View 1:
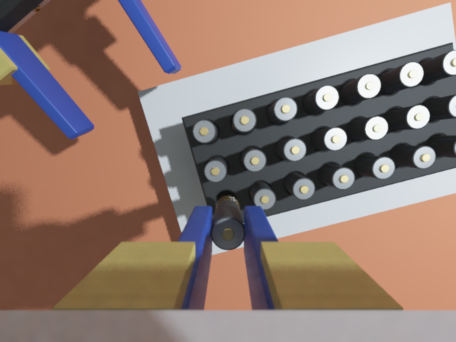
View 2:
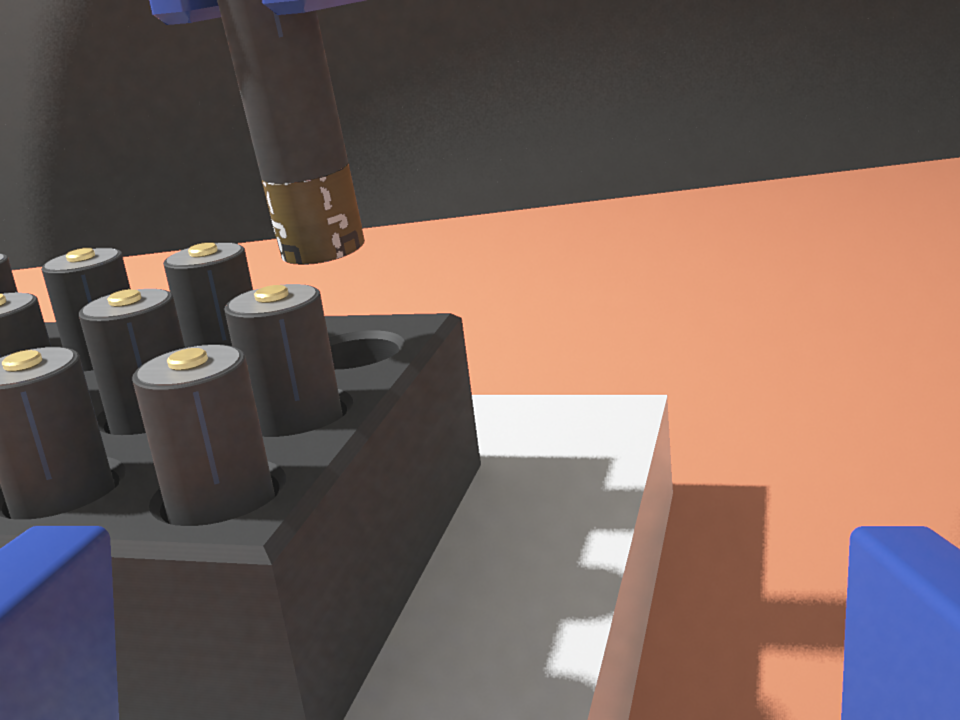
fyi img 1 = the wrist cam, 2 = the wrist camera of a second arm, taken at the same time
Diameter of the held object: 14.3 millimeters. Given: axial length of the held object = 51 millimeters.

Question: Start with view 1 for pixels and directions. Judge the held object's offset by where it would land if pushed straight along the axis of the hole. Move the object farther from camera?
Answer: Yes

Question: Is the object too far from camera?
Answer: No

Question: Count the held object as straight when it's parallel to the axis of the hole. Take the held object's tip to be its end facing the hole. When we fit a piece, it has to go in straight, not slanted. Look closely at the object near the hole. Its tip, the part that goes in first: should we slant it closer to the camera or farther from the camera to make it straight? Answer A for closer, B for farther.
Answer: A

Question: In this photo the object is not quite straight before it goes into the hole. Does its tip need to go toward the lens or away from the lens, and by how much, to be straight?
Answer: Toward the lens, 4.0°

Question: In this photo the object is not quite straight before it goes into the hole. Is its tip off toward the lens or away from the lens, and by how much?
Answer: Away from the lens, 4.0°

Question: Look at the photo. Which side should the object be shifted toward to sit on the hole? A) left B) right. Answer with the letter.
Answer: A
